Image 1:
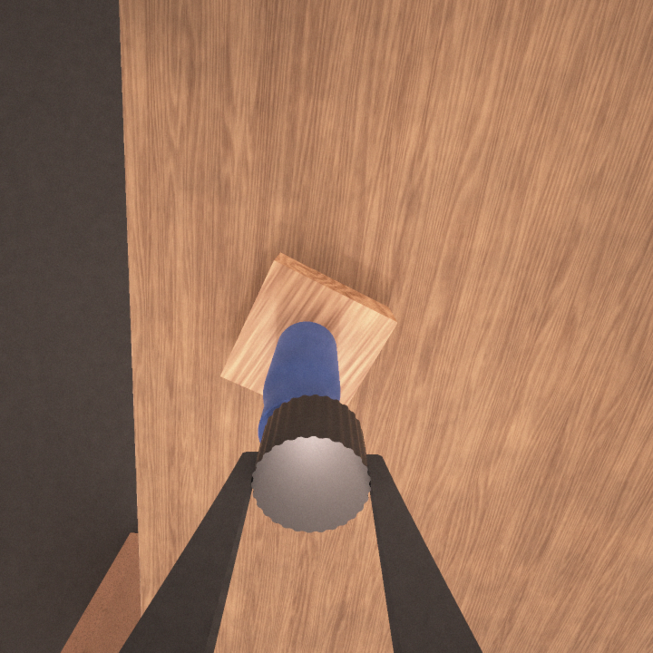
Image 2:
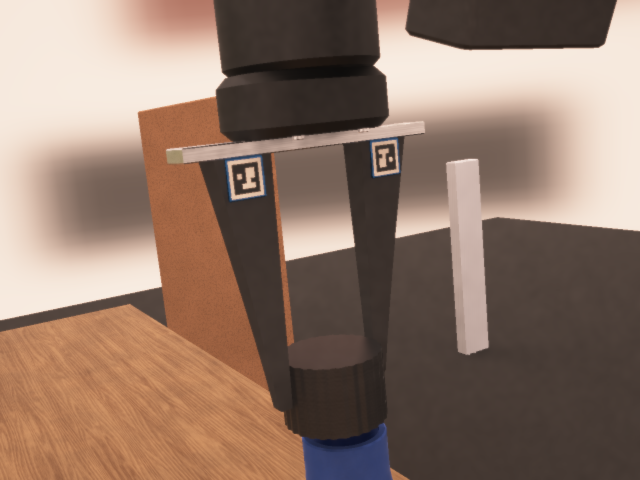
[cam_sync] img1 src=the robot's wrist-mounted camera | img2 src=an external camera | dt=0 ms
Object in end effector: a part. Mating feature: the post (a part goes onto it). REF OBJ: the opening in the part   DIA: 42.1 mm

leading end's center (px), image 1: (313,438)
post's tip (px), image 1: (297,434)
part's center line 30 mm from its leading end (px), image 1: (311,483)
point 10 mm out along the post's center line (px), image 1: (296,446)
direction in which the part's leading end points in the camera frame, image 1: [-0.01, -0.32, 0.95]
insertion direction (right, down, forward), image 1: [-0.01, -0.32, 0.95]
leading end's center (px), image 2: (336,416)
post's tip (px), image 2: (343,430)
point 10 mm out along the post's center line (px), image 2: (342,410)
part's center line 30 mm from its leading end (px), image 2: (330,354)
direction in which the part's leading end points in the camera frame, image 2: [0.10, 0.98, 0.18]
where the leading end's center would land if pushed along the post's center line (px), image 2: (338,440)
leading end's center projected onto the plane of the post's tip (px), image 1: (313,424)
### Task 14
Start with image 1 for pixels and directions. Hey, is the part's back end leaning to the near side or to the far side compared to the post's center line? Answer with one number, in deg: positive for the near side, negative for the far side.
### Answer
0
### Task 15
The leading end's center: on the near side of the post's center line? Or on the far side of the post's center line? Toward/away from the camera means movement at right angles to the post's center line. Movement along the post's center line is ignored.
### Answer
near side
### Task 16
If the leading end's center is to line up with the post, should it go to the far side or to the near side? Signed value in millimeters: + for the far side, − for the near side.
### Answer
+7
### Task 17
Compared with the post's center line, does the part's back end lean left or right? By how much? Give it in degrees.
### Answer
0°
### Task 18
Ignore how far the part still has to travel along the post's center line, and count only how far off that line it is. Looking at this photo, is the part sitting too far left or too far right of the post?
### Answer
It's sitting too far right.
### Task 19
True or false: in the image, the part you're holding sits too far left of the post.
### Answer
False
